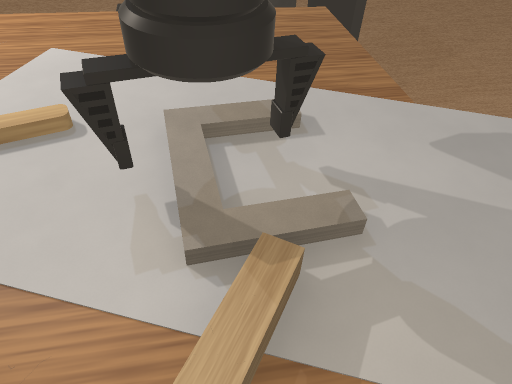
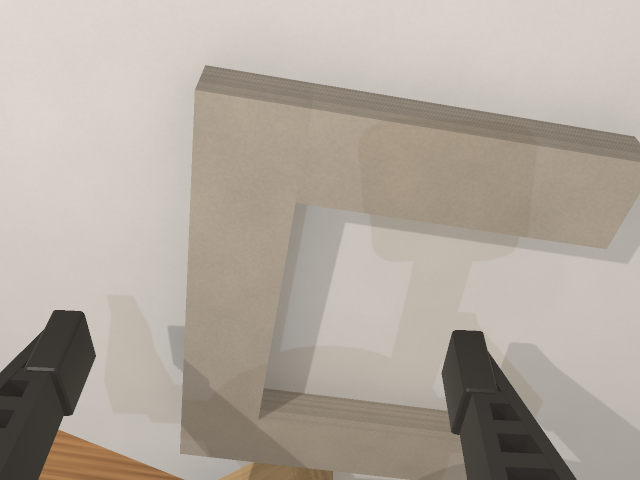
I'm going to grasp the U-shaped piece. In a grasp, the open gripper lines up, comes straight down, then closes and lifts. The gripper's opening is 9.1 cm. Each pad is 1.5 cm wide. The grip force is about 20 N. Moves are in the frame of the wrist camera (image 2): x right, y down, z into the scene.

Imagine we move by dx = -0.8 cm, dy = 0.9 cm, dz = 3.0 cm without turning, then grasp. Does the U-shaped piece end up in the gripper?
Yes

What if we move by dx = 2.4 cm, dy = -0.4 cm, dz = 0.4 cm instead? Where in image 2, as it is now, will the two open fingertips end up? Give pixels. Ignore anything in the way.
(188, 318) and (533, 335)

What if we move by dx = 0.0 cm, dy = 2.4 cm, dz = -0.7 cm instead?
(81, 438) and (454, 455)

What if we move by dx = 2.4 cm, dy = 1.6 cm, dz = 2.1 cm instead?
(200, 380) and (513, 395)

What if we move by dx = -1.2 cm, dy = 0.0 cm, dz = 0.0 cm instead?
(45, 334) and (401, 351)

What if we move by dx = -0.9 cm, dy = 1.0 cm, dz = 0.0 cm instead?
(54, 374) and (409, 392)
